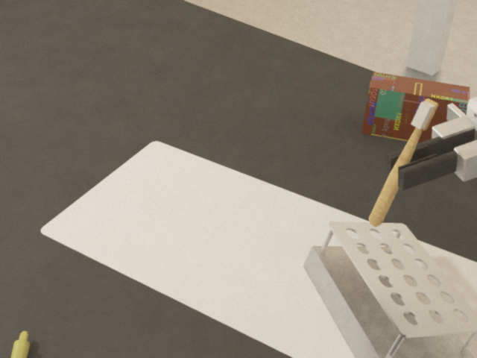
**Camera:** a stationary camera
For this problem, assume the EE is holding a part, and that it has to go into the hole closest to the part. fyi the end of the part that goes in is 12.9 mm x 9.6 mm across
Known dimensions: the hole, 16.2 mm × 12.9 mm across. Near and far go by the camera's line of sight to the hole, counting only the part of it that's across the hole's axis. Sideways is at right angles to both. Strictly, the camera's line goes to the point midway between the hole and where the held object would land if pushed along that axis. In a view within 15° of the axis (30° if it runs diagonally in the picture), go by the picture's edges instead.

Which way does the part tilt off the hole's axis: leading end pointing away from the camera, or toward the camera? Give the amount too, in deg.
Toward, 1.6°

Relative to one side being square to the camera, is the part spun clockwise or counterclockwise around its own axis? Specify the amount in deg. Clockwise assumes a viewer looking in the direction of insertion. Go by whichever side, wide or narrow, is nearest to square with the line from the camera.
Unclear from this view: somewhere between 35.0° clockwise and 2.0° clockwise. I'd look again from closer, or from another side.

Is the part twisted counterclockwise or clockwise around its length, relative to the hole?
Counterclockwise

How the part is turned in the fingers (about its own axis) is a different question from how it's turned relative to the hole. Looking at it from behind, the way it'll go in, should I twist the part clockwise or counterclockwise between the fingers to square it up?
clockwise

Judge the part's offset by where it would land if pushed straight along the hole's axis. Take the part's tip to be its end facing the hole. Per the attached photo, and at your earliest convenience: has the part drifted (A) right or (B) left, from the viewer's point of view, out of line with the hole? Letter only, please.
B

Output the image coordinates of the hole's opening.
(363, 248)

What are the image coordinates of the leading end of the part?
(373, 224)

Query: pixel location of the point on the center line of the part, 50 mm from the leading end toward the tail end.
(394, 180)

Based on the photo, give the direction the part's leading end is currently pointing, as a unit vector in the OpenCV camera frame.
[-0.28, 0.83, 0.49]

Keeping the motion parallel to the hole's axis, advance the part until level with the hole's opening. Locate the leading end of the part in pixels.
(361, 247)

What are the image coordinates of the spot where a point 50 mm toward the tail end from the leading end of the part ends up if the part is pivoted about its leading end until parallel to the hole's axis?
(395, 181)

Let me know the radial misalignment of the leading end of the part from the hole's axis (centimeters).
0.2 cm
